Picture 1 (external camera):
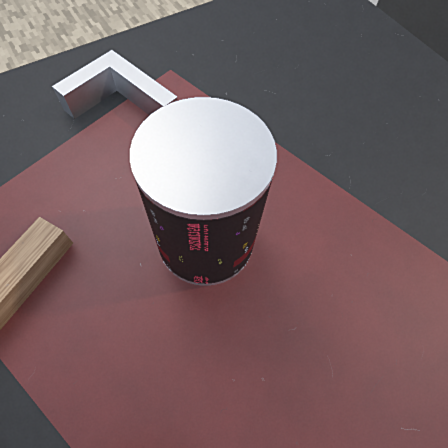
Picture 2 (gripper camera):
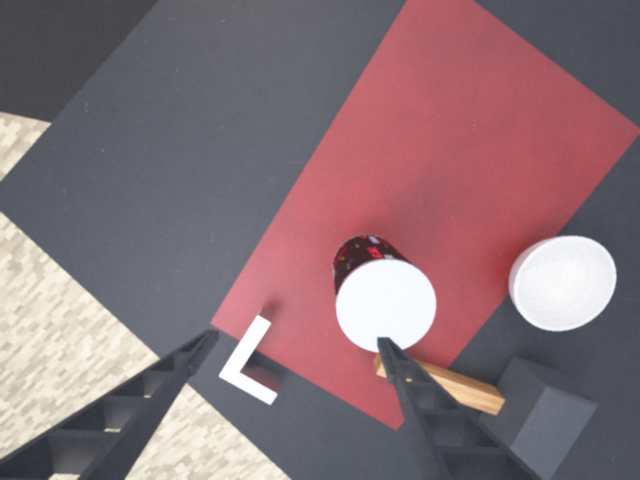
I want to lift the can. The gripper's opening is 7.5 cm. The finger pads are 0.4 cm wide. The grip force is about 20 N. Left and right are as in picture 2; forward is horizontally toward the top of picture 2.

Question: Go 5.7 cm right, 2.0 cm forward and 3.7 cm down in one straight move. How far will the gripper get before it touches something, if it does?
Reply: All the way
